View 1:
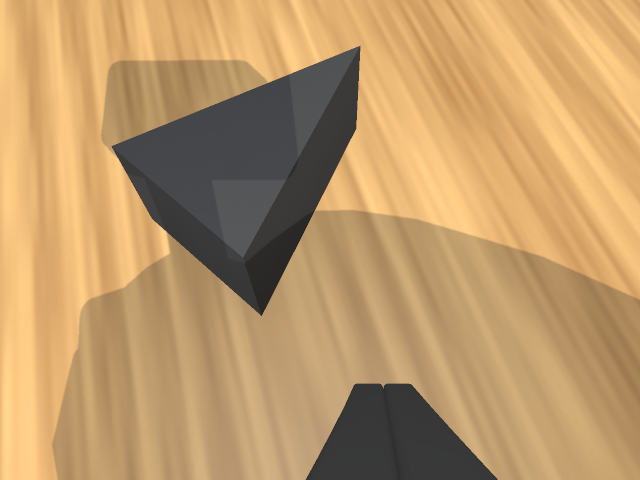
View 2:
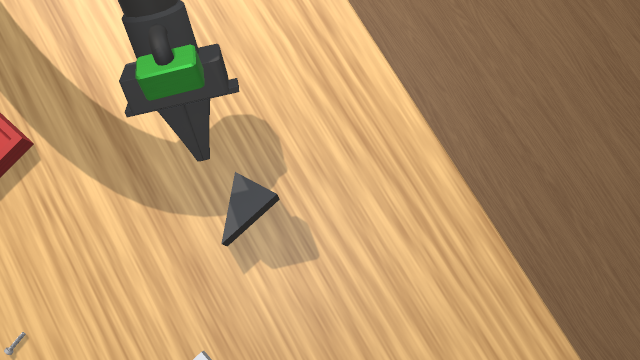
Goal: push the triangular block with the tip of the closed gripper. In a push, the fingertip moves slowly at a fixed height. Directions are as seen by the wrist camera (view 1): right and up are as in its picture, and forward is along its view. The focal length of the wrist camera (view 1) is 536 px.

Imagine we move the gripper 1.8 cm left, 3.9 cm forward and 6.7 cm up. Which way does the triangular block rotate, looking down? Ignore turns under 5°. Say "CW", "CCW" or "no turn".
CCW

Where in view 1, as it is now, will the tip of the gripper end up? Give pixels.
(303, 124)

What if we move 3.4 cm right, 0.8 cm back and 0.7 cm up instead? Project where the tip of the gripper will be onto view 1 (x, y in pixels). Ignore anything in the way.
(558, 380)

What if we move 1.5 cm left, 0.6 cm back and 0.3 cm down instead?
(312, 427)
